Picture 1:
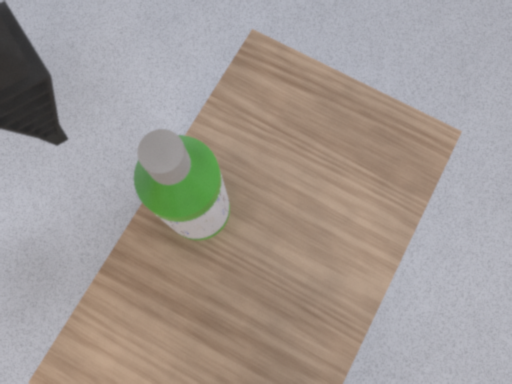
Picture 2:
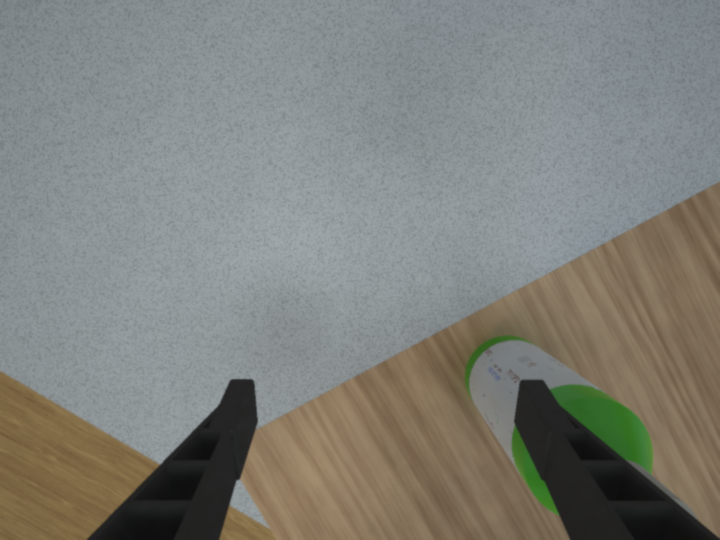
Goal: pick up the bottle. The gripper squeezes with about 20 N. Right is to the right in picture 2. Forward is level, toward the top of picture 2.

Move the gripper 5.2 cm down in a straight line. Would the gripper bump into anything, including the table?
No
